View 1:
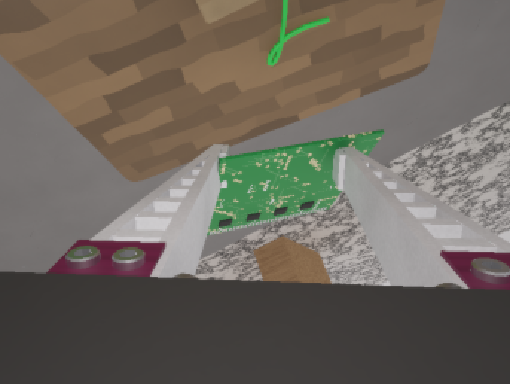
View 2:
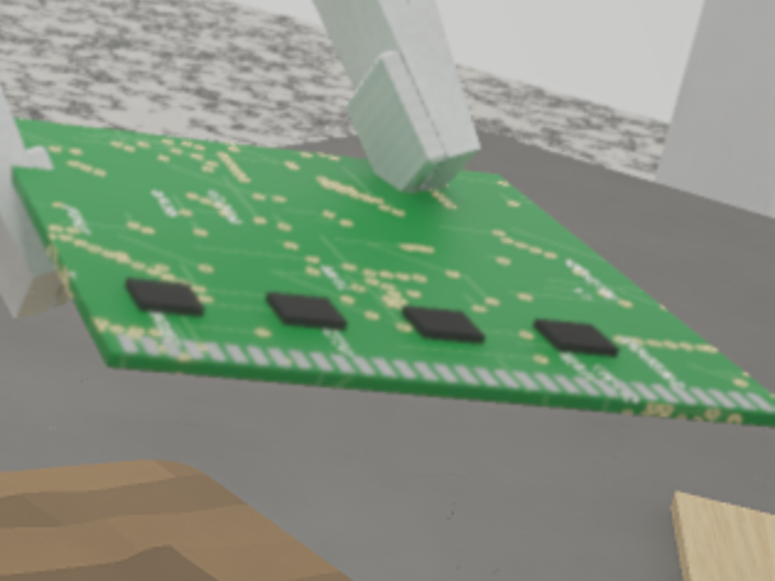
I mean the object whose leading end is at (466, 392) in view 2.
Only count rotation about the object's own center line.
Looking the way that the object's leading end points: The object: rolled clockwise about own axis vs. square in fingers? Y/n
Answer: no
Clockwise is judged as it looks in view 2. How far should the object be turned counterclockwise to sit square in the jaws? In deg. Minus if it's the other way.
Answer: 19
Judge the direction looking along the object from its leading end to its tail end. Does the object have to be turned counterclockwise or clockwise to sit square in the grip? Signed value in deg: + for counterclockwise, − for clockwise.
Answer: 19
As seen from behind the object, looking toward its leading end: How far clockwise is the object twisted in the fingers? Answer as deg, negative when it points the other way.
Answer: -19
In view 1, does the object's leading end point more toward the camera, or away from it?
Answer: away
